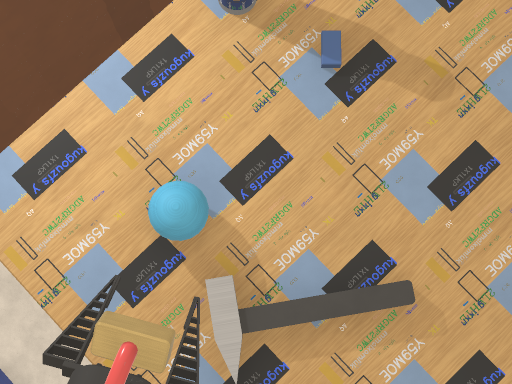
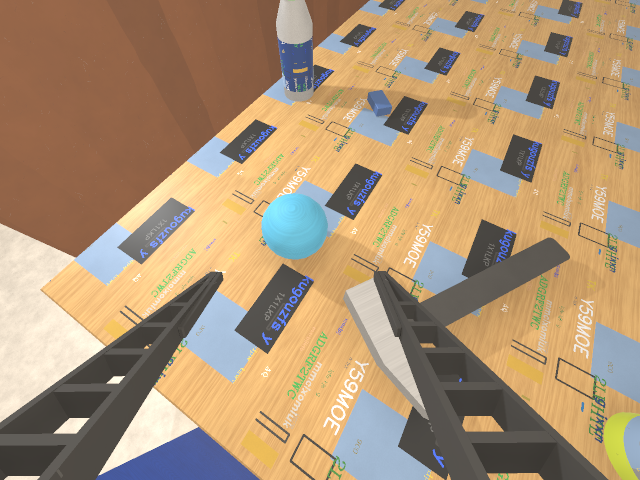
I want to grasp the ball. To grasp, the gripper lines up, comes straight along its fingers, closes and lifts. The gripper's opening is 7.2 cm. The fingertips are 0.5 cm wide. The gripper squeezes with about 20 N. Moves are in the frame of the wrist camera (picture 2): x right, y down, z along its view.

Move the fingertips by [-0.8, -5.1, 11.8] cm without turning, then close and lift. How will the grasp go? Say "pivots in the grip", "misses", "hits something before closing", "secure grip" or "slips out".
slips out
